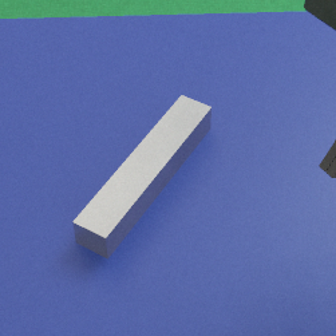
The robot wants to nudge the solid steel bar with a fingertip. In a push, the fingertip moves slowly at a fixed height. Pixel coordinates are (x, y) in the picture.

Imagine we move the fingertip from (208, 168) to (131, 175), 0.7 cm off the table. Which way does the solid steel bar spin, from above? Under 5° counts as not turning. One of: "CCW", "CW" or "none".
CCW
